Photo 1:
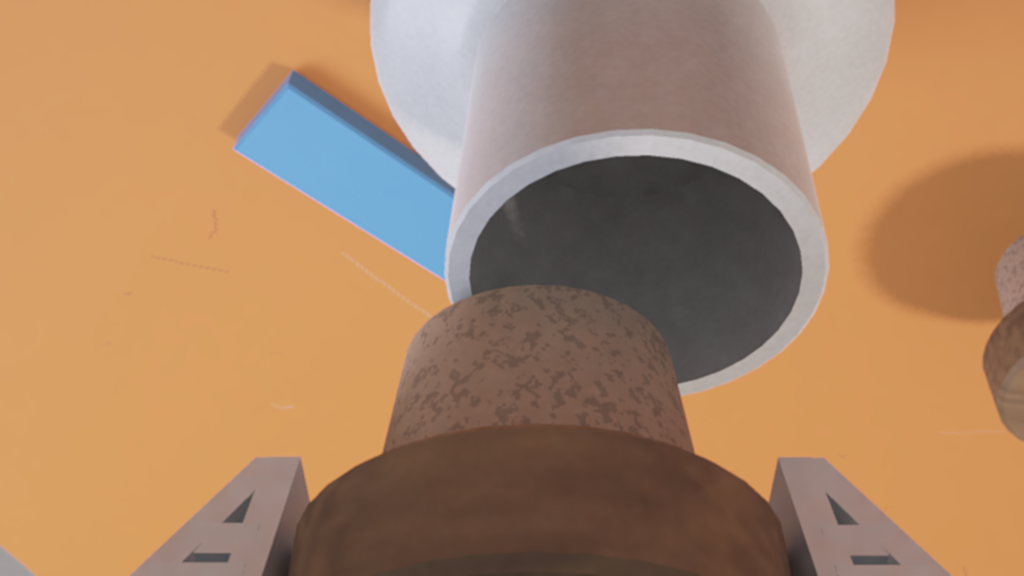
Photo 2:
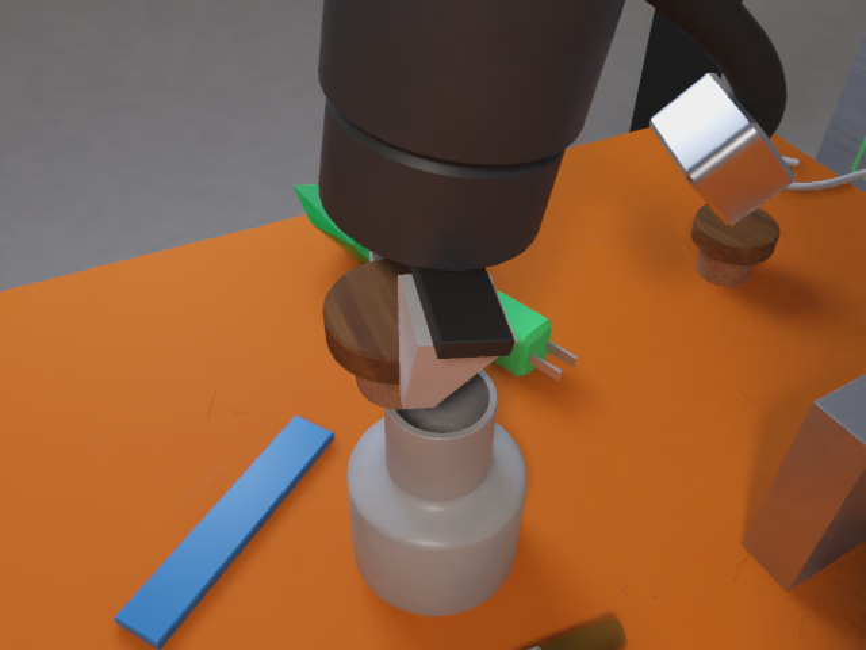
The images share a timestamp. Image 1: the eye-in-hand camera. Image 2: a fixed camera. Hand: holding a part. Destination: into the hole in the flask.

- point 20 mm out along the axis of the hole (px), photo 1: [638, 448]
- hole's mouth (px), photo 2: [440, 394]
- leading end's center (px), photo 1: [537, 375]
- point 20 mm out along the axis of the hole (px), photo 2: [442, 352]
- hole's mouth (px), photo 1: [633, 285]
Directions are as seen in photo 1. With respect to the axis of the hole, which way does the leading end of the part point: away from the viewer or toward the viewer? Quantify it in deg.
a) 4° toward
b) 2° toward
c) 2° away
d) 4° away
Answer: b
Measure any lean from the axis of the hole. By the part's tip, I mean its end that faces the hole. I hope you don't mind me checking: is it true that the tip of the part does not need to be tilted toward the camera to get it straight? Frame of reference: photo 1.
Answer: Yes
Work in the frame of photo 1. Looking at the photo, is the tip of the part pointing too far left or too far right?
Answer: It's pointing too far left.
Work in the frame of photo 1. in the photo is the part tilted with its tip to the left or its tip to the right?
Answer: left
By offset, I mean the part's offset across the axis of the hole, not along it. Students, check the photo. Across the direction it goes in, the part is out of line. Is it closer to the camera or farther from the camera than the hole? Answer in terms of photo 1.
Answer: Farther
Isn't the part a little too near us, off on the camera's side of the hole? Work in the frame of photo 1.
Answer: No
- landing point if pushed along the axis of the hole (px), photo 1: [538, 361]
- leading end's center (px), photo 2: [399, 375]
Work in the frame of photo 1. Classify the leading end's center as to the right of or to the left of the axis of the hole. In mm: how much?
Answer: 9.9 mm left
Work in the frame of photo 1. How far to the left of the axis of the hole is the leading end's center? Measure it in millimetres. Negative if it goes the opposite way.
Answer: 9.9
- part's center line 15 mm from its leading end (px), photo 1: [538, 495]
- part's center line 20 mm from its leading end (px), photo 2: [397, 335]
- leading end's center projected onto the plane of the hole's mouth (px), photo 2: [399, 379]
